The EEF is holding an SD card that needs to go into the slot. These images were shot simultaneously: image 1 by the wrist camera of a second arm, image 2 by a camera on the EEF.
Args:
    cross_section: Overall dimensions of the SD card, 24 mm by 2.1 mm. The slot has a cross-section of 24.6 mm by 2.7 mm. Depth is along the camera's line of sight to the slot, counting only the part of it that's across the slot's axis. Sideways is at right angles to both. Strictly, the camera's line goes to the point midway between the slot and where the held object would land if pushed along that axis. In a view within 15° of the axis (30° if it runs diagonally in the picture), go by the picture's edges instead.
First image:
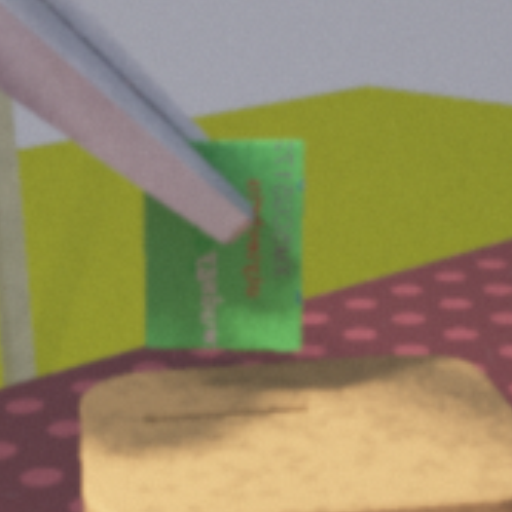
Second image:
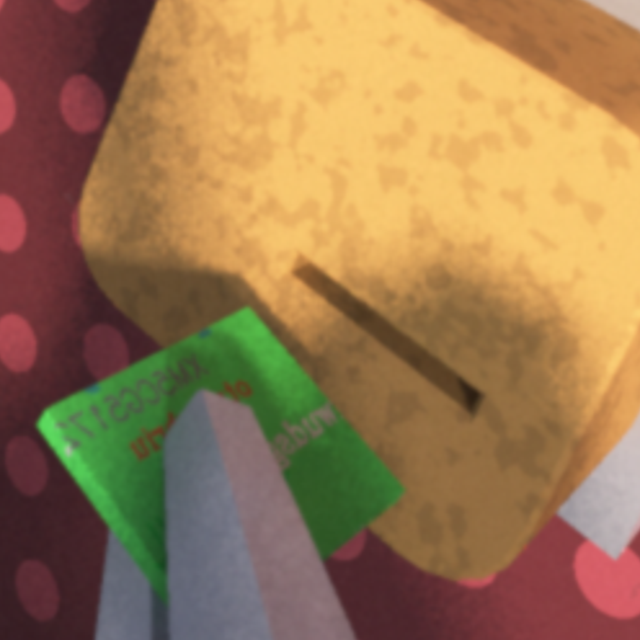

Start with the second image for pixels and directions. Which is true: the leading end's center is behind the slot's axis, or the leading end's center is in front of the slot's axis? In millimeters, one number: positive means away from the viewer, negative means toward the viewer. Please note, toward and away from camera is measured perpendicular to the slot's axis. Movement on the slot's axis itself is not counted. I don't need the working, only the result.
5.3
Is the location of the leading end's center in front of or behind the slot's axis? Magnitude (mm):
behind, 5.3 mm
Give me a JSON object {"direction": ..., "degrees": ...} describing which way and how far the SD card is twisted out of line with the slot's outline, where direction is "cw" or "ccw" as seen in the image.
{"direction": "cw", "degrees": 11}
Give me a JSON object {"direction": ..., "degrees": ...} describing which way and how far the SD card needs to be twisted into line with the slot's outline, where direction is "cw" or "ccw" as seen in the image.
{"direction": "ccw", "degrees": 11}
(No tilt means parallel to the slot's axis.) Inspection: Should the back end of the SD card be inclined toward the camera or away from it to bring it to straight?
The back end should be inclined 4° toward the camera.
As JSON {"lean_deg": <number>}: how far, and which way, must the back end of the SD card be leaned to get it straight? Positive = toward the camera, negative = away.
{"lean_deg": 4}
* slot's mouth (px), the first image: [229, 411]
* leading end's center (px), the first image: [223, 347]
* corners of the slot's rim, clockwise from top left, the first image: [148, 414], [307, 402], [310, 409], [149, 420]
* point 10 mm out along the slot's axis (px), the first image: [226, 350]
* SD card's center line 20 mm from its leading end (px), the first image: [223, 220]
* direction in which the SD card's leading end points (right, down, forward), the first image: [0.01, 0.97, 0.25]
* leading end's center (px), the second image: [320, 400]
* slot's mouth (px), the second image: [378, 331]
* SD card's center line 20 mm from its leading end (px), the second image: [203, 474]
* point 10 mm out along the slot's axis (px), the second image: [333, 359]
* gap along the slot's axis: 8.4 mm
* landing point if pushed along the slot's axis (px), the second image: [357, 374]
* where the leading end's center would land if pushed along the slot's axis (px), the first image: [225, 397]
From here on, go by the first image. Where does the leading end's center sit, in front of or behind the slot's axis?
behind
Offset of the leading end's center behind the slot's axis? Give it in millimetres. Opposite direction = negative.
5.8
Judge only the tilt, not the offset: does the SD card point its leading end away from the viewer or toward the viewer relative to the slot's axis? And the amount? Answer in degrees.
toward, 4°
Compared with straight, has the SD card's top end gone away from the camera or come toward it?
Away
